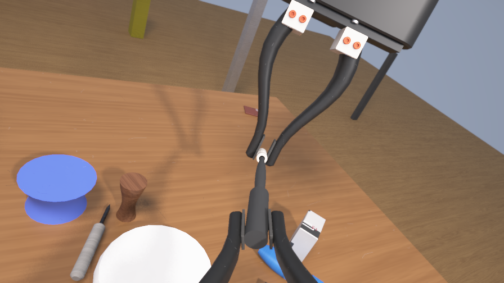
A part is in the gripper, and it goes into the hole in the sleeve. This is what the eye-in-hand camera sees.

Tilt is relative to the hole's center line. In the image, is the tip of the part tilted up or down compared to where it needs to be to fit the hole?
up

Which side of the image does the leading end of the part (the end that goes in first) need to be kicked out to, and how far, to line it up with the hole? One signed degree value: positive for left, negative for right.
3°

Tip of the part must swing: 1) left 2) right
1

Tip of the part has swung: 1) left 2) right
2

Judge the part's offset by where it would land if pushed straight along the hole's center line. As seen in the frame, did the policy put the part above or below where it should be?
Above

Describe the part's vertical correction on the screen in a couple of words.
Move it down
